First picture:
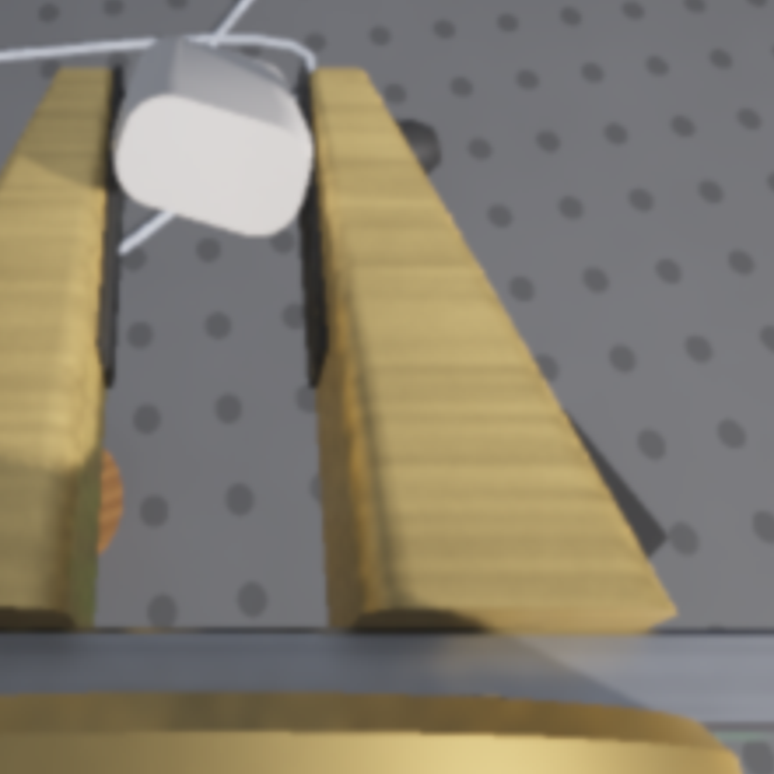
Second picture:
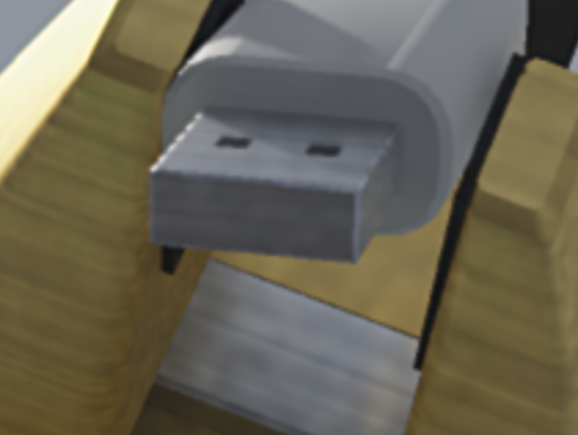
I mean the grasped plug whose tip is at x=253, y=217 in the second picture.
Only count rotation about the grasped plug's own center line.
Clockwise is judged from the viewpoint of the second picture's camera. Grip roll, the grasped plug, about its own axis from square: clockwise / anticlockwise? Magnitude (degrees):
17° anticlockwise

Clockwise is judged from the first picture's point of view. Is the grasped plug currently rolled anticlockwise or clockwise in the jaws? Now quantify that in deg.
17° clockwise

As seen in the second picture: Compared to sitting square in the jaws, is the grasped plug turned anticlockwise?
yes
